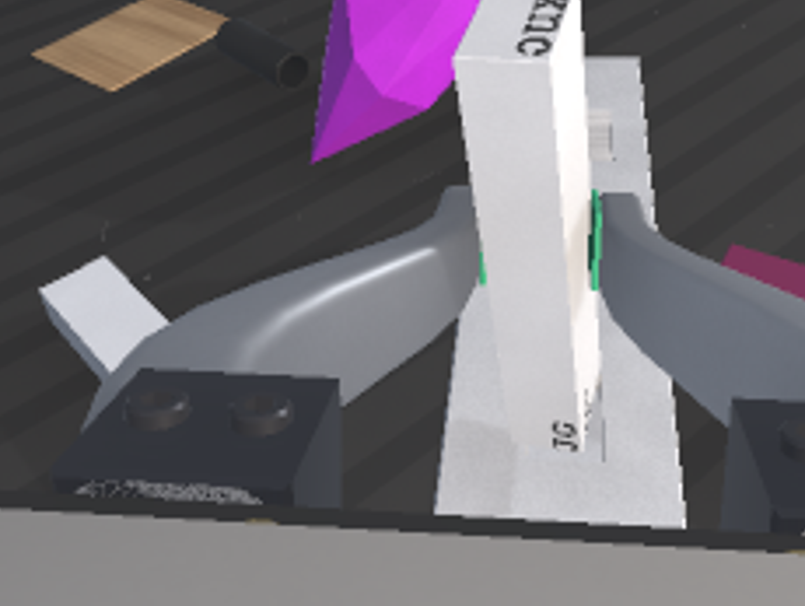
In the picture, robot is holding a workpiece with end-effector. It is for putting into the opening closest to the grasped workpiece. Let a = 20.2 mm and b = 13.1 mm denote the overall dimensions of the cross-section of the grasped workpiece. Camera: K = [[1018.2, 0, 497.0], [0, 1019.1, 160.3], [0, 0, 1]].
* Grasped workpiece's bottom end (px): (557, 403)
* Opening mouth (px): (565, 415)
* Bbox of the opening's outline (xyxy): [526, 372, 604, 462]
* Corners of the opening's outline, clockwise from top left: (530, 372), (601, 373), (604, 462), (526, 459)
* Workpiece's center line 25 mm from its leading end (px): (548, 314)
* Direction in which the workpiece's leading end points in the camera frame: [0.10, 0.77, 0.63]
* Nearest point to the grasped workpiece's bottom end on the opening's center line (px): (565, 390)
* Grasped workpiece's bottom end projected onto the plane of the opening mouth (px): (556, 427)
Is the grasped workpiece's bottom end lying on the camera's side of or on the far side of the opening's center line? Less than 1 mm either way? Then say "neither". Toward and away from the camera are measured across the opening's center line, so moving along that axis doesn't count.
Camera's side
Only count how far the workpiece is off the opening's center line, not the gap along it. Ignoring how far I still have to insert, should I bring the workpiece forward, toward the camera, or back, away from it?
I should bring it back.
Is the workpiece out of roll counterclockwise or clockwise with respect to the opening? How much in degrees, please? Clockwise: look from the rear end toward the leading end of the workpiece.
11 degrees clockwise
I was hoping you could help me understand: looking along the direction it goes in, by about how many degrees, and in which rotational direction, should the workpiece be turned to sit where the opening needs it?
11° counterclockwise
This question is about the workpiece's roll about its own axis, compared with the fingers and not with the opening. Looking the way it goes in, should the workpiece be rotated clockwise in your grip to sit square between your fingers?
No
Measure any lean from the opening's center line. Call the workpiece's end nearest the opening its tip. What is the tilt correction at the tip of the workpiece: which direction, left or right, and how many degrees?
Left, 4°
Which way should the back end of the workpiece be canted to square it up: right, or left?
It should be canted right.
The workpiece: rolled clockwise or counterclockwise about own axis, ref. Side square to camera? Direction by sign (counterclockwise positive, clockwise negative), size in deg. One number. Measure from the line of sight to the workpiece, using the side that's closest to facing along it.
-16
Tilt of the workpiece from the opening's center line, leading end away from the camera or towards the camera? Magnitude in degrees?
4 degrees away
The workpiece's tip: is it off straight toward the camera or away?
Away, by 4°.
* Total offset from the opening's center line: 3.6 mm
